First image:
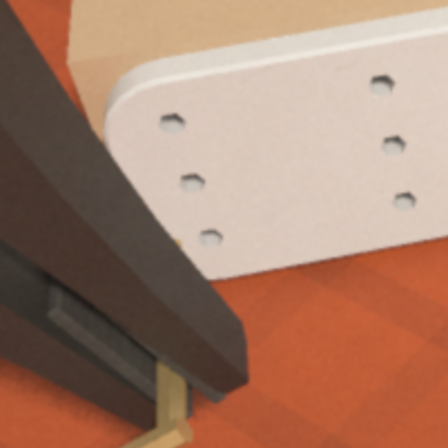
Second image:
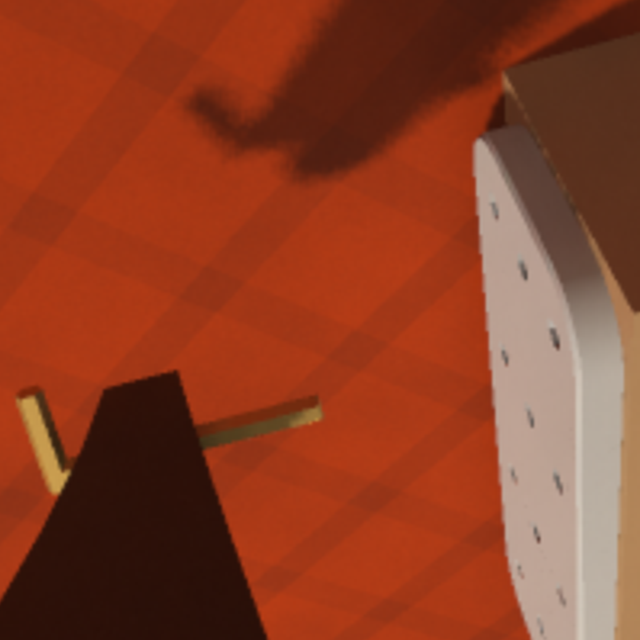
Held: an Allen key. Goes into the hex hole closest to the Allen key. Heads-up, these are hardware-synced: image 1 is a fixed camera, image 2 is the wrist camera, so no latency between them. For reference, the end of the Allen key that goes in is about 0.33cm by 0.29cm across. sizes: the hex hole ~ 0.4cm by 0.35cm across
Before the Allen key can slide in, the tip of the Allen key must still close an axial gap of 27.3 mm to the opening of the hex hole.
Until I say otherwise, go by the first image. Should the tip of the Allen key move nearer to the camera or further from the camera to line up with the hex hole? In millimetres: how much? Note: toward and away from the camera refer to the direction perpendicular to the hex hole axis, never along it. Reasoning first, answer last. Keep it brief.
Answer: The first image: tip at (169, 245), hex hole at (172, 124)
The second image: tip at (320, 406), hex hole at (553, 334)
Let g be the gap along the axis, d the offset away from the first image's camera, and s the offset to the right in the first image
s ≈ -0.5 mm
In the first image it looks 15.0 mm out along the axis: 0.6 g + 0.8 d = 15.0
In the second image it looks 26.5 mm out along the axis: 0.98 g + 0.08 d + 0.18 s = 26.5
Solving: g = 27.3 mm, d = -1.7 mm
Answer: 1.7 mm further
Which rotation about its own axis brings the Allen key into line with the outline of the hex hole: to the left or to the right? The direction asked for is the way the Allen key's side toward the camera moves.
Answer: right
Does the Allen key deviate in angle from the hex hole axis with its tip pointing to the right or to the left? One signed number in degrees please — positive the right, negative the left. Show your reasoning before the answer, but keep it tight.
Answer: Tip at (169, 245)
30 mm back along its center line: (172, 428)
If it were straight, that would be at (171, 429)
The difference has a component of 0.7 px to the right
At about 9.51 px/mm, that's 0.7 / 9.51 = 0.1 mm
Its tail end leans asin(0.1 / 30) = 0° that way
Answer: 0
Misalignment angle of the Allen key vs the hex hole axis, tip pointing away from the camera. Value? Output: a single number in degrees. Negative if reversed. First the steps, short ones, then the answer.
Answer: Tip at (169, 245)
30 mm back along its center line: (172, 428)
If it were straight, that would be at (171, 429)
The difference has a component of 1.2 px nearer to the camera
At about 6.05 px/mm, that's 1.2 / 6.05 = 0.2 mm
Its tail end leans asin(0.2 / 30) = 0° that way
Answer: 0
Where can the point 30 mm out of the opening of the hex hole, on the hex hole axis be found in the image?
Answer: (173, 271)
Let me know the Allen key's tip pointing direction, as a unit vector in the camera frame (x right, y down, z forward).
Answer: [-0.18, -0.67, 0.72]
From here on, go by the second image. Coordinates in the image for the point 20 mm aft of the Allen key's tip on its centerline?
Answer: (150, 450)
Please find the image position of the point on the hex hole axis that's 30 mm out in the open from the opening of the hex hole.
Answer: (294, 399)
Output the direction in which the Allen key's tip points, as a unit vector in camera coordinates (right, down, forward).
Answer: [0.96, -0.26, -0.08]
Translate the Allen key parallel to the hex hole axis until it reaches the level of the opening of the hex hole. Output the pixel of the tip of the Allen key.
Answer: (559, 347)
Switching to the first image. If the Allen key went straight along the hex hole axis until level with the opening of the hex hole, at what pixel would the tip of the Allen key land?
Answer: (168, 112)
